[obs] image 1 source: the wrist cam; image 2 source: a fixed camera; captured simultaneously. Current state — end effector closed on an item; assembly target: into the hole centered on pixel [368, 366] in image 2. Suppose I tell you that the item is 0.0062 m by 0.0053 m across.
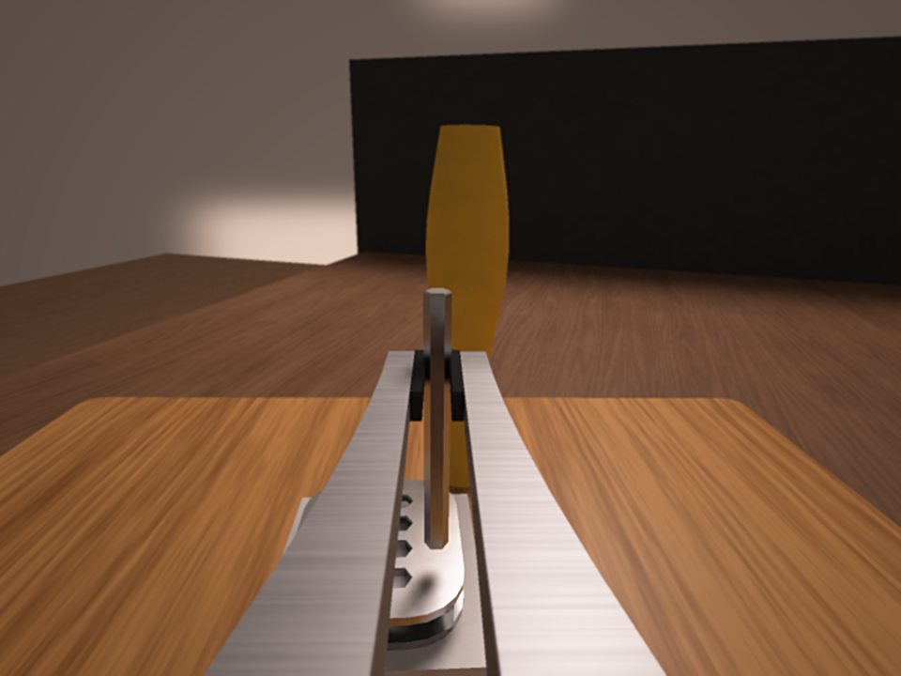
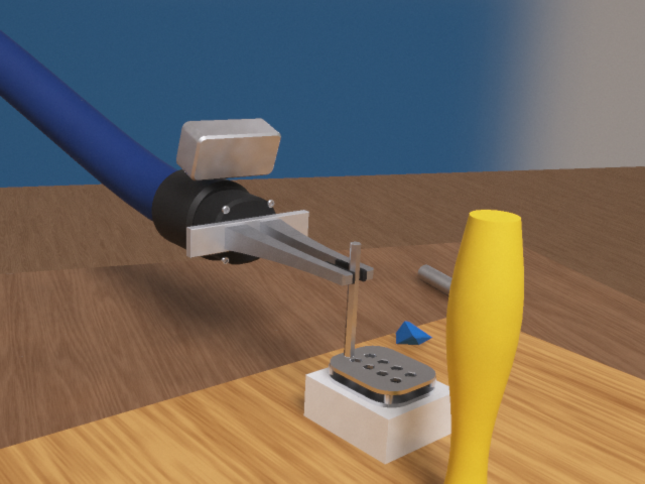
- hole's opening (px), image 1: [398, 548]
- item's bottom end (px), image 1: [436, 543]
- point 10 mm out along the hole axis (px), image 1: [397, 517]
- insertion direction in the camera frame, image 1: [-0.01, 0.95, 0.32]
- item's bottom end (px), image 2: [348, 355]
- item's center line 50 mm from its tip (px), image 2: [354, 270]
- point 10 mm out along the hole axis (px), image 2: [370, 350]
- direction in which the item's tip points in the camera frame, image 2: [-0.05, 0.96, 0.28]
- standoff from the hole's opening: 6.8 mm
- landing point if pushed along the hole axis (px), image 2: [348, 367]
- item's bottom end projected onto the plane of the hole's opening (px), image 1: [436, 564]
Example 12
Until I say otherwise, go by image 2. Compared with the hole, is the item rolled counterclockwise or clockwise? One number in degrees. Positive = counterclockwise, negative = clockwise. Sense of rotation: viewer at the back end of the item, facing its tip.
-2
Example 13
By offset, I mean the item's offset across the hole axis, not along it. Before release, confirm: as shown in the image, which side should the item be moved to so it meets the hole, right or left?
Right
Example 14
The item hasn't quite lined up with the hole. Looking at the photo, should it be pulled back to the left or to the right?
It should be pulled back to the right.
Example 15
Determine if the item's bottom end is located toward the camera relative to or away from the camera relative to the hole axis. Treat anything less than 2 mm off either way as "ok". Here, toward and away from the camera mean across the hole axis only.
toward
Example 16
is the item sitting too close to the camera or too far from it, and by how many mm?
too close to the camera, 2.5 mm
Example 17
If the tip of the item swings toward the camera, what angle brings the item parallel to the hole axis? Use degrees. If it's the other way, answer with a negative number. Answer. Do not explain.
0
